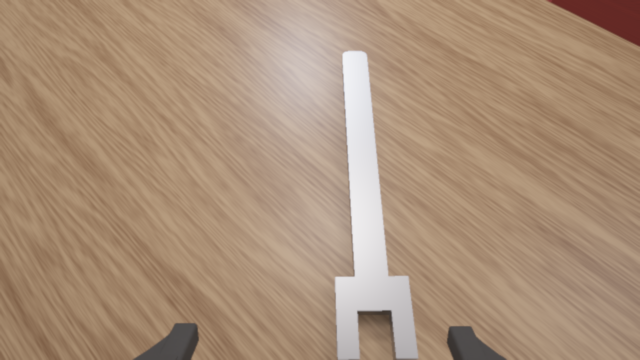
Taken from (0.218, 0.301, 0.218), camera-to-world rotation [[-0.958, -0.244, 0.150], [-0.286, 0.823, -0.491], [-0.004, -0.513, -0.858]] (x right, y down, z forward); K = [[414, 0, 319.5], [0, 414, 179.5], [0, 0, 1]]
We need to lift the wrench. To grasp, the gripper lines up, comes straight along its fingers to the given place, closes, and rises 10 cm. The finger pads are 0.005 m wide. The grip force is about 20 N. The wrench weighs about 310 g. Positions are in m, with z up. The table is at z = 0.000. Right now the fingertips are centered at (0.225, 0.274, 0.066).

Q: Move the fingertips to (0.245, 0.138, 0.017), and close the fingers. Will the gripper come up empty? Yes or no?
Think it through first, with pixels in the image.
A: Open fingertips: (283, 118) and (424, 119)
Their height above the table: 0.017 m
Way in: clear.
Between the pads: nothing. They close 0.006 m to the side of it.
Answer: Yes

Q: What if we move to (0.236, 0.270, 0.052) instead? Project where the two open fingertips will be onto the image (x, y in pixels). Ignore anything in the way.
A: (186, 320) and (410, 323)

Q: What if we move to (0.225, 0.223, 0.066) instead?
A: (251, 209) and (463, 210)

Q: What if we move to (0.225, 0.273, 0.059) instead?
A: (204, 332) and (442, 335)

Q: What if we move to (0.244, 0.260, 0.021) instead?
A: (199, 309) and (385, 311)

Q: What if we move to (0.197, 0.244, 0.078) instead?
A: (301, 264) and (550, 266)
